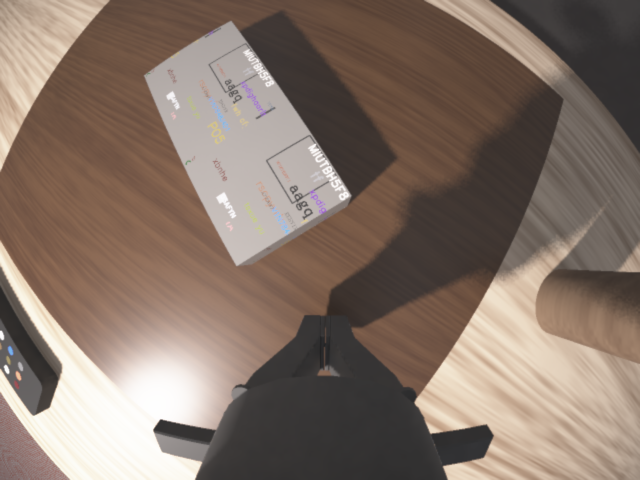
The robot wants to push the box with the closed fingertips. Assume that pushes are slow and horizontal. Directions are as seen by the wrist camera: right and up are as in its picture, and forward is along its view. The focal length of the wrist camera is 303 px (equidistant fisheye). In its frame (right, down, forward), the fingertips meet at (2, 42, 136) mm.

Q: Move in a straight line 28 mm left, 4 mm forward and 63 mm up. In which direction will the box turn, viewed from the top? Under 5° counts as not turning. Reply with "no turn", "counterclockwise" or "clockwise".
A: no turn

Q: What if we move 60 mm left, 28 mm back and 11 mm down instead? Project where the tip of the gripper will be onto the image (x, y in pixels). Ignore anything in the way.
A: (180, 369)

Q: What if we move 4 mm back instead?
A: (325, 334)

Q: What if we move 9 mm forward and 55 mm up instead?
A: (325, 213)

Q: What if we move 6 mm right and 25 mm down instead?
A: (338, 378)

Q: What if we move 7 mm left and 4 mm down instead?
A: (310, 339)
